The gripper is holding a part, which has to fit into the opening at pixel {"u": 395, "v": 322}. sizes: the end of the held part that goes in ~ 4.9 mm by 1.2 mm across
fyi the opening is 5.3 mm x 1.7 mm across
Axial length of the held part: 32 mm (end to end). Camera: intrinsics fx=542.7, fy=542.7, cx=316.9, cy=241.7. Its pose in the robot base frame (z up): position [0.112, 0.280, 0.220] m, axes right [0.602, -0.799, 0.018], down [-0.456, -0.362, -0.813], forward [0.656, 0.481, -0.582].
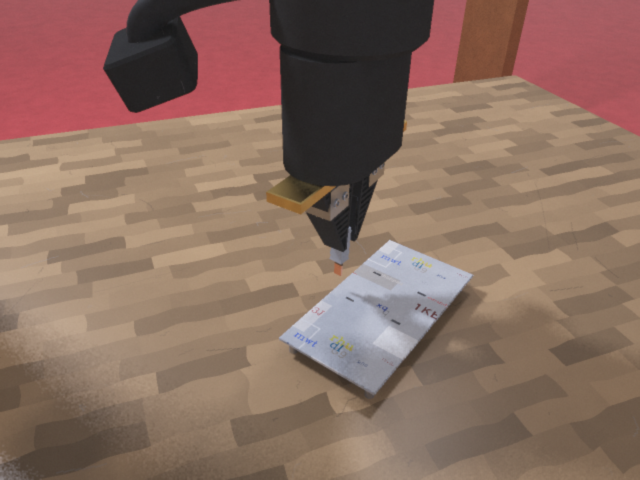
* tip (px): (337, 274)
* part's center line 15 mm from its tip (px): (339, 252)
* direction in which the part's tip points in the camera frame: [-0.04, 0.84, 0.55]
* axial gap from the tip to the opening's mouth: 10.8 mm
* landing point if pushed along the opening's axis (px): (337, 288)
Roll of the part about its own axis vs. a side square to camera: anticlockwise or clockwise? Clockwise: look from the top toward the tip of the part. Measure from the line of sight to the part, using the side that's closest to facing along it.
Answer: clockwise
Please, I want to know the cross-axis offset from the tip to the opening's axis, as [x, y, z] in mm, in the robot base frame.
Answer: [-3.3, -42.0, 0.0]
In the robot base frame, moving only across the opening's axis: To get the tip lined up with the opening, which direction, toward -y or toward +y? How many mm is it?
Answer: -y, 42.0 mm
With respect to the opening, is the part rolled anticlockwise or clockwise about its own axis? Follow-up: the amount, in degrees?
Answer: Hard to tell from this view: somewhere between 35.0° clockwise and 3.0° anticlockwise. I'd look again from closer, or from another side.
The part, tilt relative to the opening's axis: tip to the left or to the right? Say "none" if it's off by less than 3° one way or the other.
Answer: none
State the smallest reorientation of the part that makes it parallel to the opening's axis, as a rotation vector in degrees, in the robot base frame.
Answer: [0, -3, 0]
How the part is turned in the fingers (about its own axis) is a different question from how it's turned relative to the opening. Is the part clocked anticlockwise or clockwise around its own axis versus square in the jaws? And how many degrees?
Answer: Can't tell exactly from this view: probably between 15.0° clockwise and 24.0° anticlockwise. I'd look again from closer, or from another side.
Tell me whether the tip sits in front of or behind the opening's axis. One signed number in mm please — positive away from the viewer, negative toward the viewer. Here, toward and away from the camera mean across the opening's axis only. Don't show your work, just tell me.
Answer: 23.4
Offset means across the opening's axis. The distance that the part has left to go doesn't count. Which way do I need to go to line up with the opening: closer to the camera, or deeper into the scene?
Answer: Closer to the camera.
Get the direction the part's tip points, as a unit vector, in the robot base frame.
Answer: [-0.05, 0.00, -1.00]
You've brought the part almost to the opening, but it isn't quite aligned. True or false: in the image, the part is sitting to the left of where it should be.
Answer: True
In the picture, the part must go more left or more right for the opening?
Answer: More right
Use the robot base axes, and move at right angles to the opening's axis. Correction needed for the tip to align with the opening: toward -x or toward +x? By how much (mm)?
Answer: -x, 3.3 mm
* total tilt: 2.7°
